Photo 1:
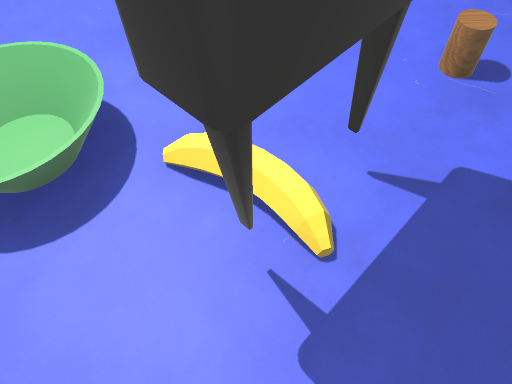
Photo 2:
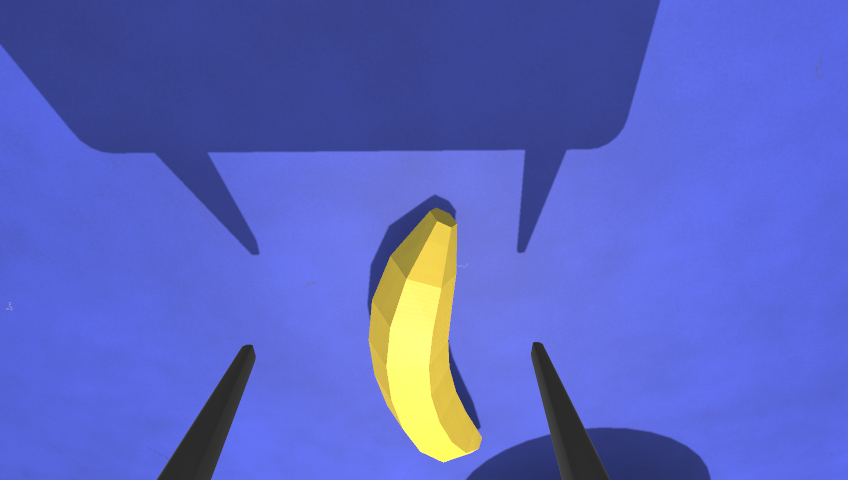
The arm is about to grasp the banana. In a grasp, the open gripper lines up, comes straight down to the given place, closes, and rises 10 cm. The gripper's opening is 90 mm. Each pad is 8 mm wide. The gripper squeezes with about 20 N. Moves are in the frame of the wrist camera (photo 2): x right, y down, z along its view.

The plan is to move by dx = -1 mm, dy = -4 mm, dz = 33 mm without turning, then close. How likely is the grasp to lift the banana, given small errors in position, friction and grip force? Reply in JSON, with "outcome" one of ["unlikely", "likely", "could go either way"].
{"outcome": "likely"}
